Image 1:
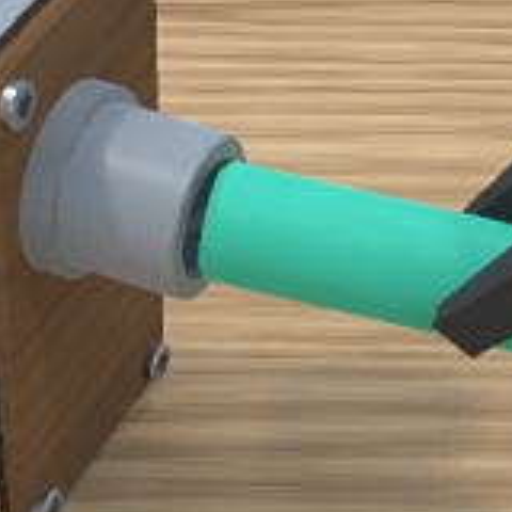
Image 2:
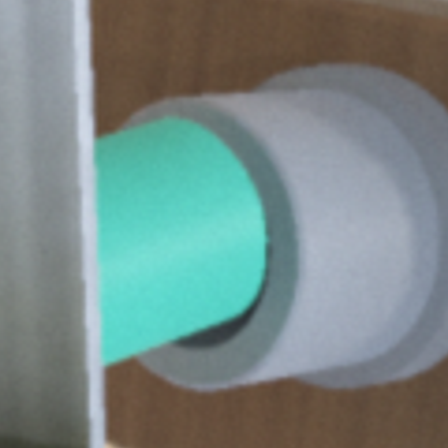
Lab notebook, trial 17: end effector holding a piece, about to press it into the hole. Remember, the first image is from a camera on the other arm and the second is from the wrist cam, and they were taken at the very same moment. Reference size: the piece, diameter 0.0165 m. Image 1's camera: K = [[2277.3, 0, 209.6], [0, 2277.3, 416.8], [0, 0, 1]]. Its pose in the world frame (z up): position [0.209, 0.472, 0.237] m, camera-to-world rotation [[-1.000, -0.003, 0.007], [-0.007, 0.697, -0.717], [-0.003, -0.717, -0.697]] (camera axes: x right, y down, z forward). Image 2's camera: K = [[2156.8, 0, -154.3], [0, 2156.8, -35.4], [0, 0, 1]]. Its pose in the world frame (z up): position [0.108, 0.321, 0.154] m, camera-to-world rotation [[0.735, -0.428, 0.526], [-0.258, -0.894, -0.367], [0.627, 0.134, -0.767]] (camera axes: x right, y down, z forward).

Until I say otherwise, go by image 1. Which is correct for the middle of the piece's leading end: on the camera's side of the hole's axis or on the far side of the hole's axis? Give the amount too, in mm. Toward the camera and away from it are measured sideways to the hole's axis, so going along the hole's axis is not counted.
4 mm to the camera's side
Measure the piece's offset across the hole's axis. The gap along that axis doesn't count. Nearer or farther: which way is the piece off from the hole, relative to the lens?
Nearer
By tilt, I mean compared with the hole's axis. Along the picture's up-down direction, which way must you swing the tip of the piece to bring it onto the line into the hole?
Upward
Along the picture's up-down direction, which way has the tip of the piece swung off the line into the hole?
Downward
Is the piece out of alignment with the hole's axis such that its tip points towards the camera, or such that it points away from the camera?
towards
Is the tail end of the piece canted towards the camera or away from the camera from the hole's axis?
away
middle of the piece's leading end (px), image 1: [211, 218]
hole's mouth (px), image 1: [210, 219]
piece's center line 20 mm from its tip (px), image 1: [355, 252]
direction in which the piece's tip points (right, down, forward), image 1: [-0.97, -0.23, 0.11]
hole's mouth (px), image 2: [187, 243]
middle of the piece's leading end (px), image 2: [204, 214]
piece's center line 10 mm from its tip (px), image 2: [108, 247]
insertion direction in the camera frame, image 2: [0.77, 0.00, 0.63]
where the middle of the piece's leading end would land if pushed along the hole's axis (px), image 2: [218, 213]
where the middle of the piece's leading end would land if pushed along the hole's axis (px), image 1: [200, 215]
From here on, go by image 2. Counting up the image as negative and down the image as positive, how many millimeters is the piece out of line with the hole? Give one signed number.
-2 mm
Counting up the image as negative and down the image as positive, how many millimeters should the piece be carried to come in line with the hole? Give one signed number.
+2 mm
